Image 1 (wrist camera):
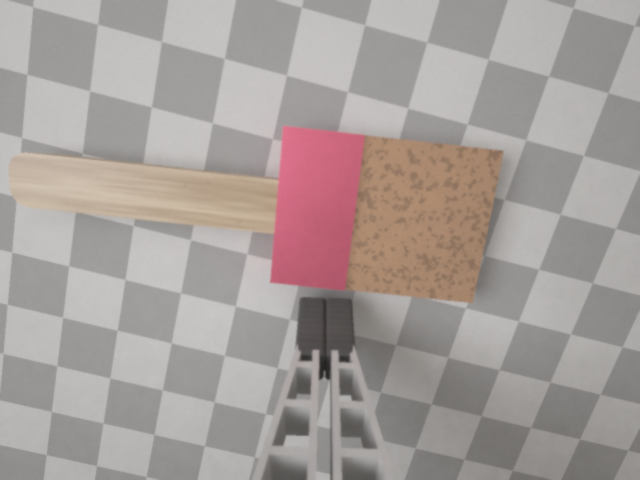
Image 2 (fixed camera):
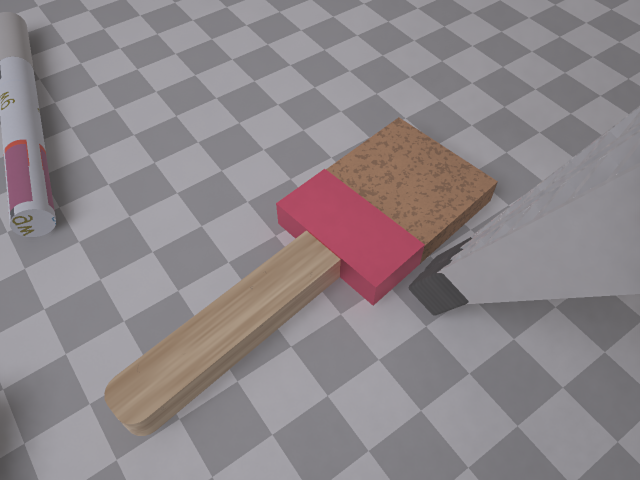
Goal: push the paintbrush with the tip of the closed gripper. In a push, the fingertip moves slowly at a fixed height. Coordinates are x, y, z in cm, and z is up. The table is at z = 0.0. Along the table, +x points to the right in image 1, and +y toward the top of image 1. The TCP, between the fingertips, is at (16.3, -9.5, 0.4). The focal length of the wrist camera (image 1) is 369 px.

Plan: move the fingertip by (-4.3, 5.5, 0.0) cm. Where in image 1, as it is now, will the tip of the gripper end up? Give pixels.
(201, 160)

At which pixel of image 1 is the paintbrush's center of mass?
(299, 207)

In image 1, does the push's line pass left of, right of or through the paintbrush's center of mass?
Left of it

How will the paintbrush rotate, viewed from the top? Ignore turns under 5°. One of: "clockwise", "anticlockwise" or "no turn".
clockwise
